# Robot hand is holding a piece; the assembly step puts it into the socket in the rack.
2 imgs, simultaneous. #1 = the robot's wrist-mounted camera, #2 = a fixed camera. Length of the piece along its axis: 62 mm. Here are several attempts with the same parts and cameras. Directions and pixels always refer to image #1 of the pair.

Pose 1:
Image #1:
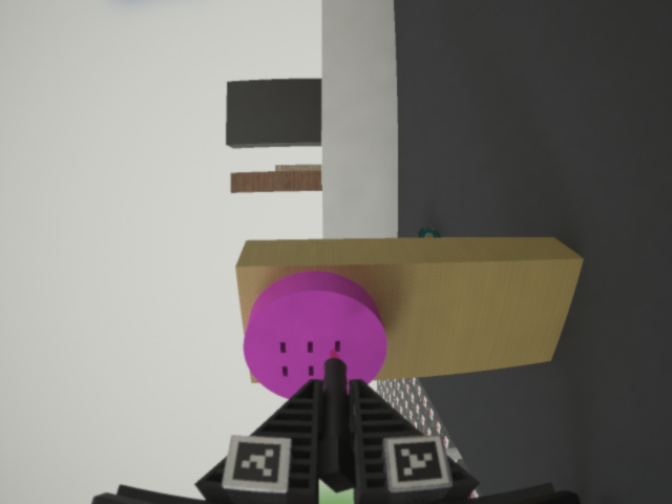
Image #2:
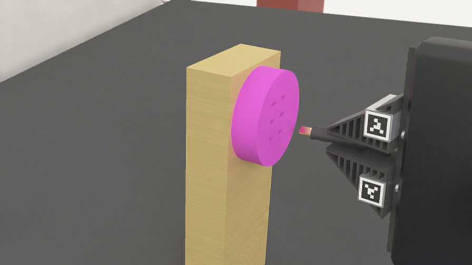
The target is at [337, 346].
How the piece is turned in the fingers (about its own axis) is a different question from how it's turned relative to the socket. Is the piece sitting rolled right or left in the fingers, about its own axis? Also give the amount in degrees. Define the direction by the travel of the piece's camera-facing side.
30° left

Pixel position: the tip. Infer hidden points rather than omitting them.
[335, 353]

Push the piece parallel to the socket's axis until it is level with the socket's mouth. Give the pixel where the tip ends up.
[333, 336]

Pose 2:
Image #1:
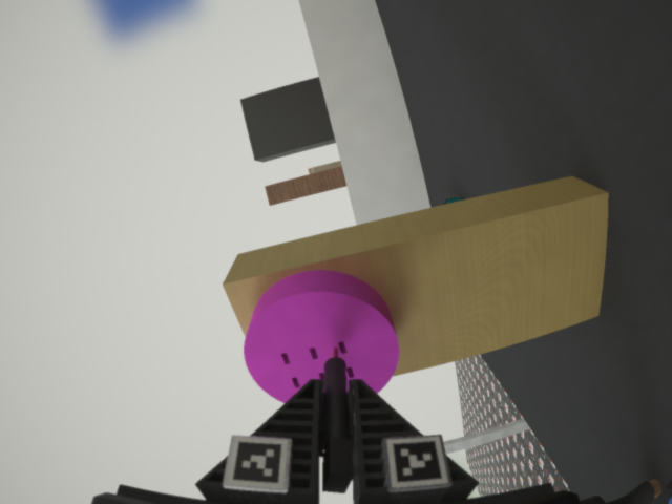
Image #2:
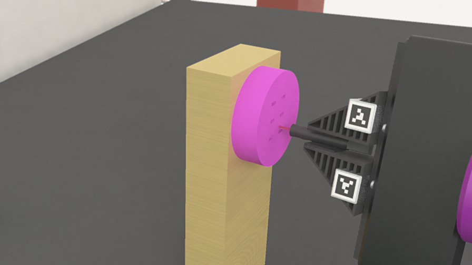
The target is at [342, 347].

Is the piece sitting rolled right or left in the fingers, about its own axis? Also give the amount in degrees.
12° right

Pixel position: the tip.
[334, 352]

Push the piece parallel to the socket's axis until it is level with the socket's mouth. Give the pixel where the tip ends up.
[334, 352]

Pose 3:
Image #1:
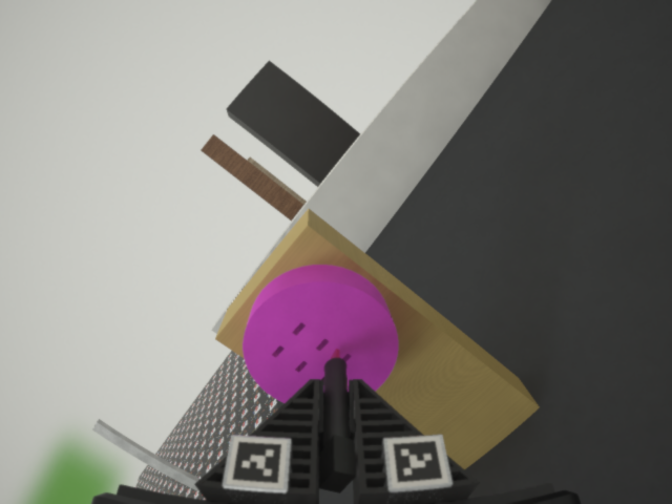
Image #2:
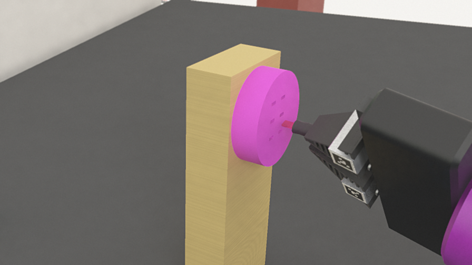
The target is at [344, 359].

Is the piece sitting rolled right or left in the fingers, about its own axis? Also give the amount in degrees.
25° right

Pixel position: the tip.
[335, 353]

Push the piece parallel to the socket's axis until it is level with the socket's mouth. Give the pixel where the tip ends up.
[334, 351]

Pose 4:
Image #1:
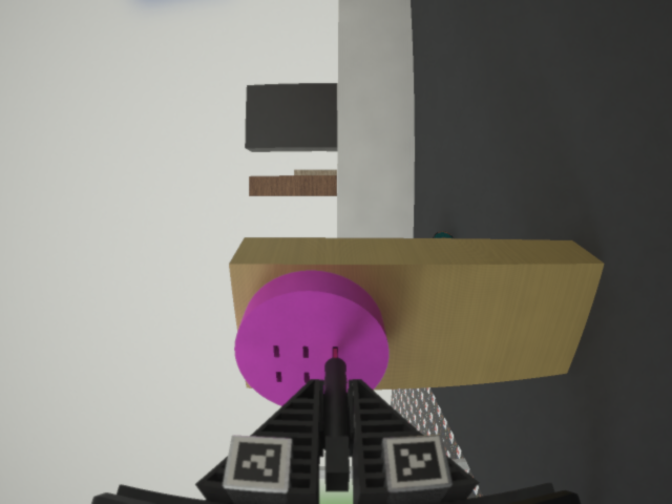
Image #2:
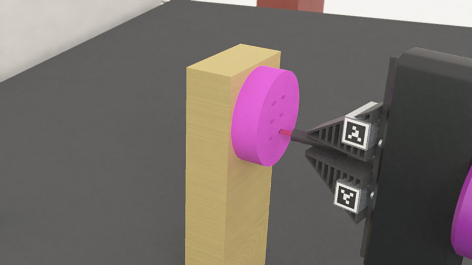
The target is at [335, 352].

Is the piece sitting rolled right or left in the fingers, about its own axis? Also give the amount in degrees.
0°

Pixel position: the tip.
[335, 353]

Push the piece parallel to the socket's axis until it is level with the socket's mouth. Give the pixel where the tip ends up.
[335, 352]

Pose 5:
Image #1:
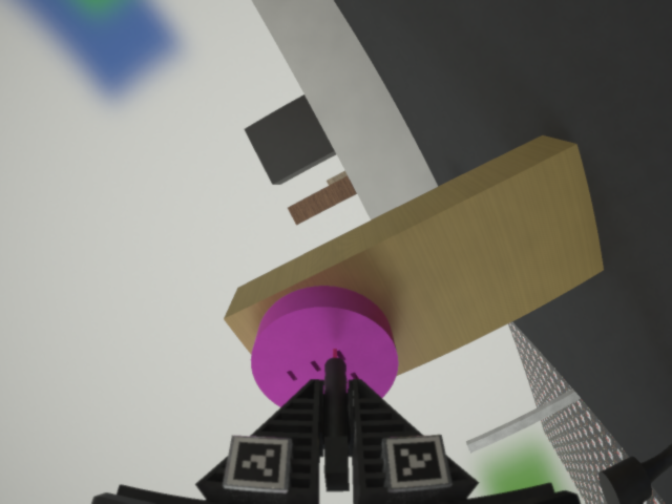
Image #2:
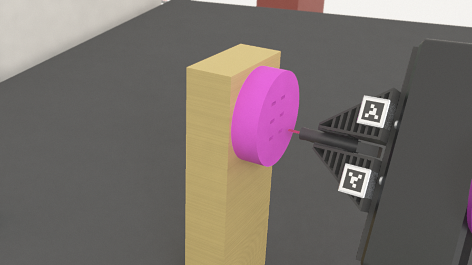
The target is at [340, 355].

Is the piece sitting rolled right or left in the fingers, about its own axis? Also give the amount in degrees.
3° left

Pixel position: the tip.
[335, 353]

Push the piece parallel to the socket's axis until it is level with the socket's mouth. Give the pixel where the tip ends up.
[335, 347]
